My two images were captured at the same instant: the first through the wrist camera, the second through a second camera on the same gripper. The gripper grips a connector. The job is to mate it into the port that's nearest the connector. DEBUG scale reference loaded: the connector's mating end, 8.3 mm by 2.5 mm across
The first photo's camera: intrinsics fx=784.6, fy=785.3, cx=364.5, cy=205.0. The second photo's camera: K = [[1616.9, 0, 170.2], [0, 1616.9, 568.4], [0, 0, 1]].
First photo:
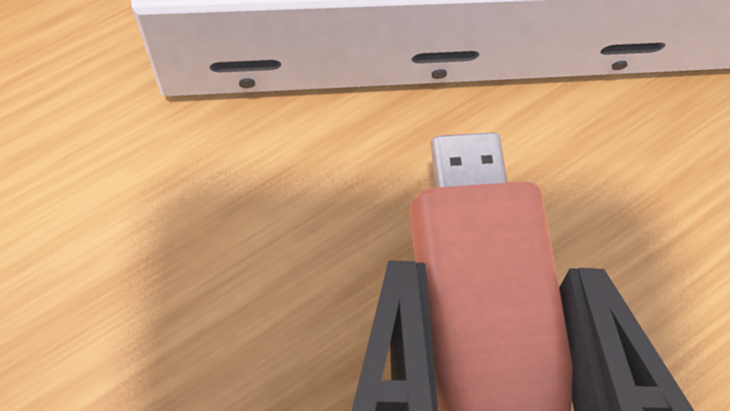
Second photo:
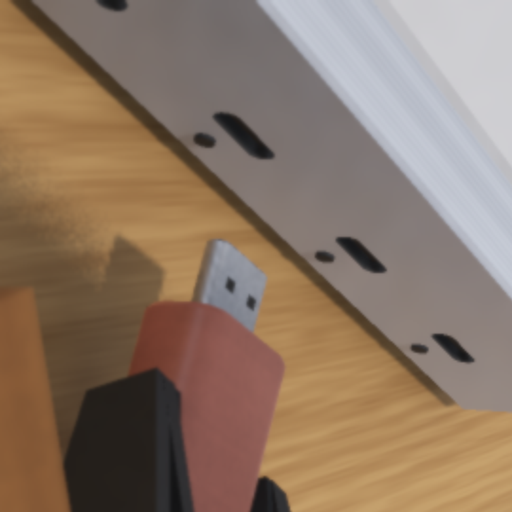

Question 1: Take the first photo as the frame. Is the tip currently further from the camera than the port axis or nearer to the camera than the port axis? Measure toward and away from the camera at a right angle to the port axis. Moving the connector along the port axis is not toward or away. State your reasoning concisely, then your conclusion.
The first photo: tip at (464, 137), port at (445, 57)
The second photo: tip at (237, 258), port at (244, 136)
Let g be the gap along the axis, d the offset away from the first photo's camera, and s the offset to the right in the first photo
s ≈ 0.9 mm
In the first photo it looks 9.4 mm out along the axis: 0.9 g + 0.44 d = 9.4
In the second photo it looks 2.1 mm across the axis (right is positive): -0.61 d + 0.79 s = 2.1
Solving: g = 11.6 mm, d = -2.3 mm
=> Nearer
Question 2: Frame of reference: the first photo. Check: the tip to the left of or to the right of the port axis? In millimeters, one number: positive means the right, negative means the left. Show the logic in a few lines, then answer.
Tip at (464, 137), port at (445, 57)
Gap along the axis ≈ 11.6 mm
Pushed straight in, it lands at (451, 47)
Its miss has a component of 7.1 px to the right
Scale that way ≈ 8.31 px/mm
Offset = 7.1 / 8.31 = 0.9 mm
=> 0.9
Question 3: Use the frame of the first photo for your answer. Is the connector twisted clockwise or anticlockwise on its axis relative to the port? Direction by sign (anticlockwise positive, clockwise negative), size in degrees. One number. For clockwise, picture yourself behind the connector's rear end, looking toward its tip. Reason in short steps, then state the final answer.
Across its tip, its midline runs from (430, 139) to (499, 135)
Matched to the port, that would run from (430, 139) to (499, 135)
So it's rolled about 0°
=> 0
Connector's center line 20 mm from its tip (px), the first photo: (490, 308)
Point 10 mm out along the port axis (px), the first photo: (456, 132)
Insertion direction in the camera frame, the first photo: [-0.10, -0.95, 0.29]
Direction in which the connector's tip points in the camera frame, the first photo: [-0.10, -0.95, 0.29]
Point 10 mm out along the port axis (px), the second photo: (217, 240)
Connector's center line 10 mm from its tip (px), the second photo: (210, 366)
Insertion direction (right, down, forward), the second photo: [0.25, -0.95, 0.17]
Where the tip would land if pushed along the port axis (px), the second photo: (269, 136)
